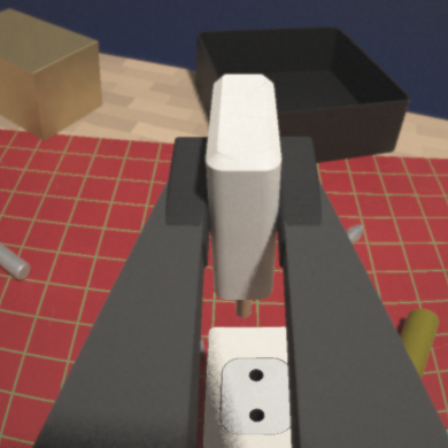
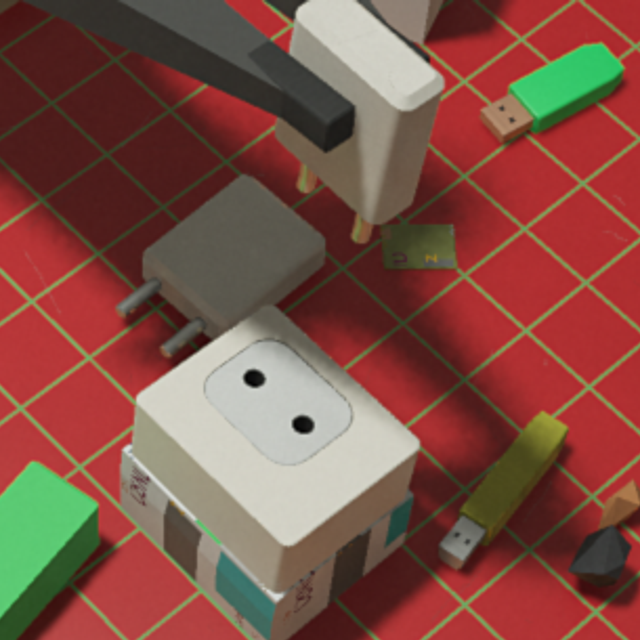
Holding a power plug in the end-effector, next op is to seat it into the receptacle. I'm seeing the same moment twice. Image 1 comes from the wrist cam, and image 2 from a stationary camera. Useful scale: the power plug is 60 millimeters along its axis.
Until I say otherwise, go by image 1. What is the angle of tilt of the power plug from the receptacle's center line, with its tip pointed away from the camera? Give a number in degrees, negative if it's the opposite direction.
-1

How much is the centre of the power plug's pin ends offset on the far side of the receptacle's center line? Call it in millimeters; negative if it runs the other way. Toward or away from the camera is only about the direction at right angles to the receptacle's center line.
+0.6
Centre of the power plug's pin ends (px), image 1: (243, 286)
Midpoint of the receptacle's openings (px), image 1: (256, 394)
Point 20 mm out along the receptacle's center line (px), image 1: (257, 374)
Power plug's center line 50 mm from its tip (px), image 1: (243, 148)
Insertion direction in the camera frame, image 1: [0.00, 0.85, 0.53]
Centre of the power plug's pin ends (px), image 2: (332, 211)
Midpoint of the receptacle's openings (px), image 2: (278, 401)
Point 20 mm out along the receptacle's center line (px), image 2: (287, 358)
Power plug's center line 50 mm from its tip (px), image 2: (364, 73)
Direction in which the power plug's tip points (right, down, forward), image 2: [-0.12, 0.51, 0.85]
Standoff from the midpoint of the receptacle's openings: 77.3 mm
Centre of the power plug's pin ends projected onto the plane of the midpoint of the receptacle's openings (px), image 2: (295, 392)
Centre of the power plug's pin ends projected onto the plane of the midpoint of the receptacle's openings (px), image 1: (243, 393)
